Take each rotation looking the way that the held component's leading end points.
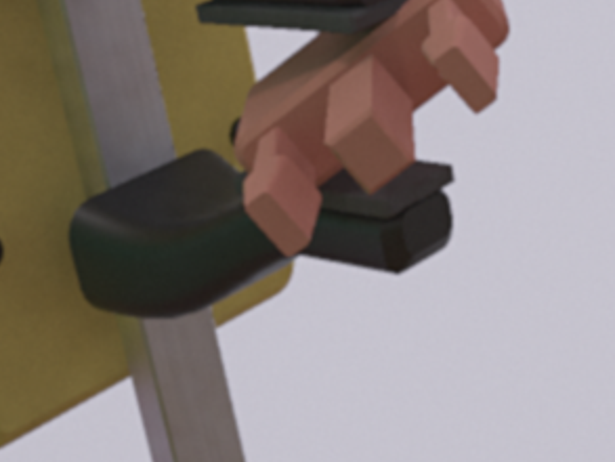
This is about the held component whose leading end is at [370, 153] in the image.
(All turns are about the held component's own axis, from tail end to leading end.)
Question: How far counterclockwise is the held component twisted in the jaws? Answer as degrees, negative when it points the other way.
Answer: -29

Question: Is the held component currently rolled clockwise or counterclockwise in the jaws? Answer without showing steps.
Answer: clockwise
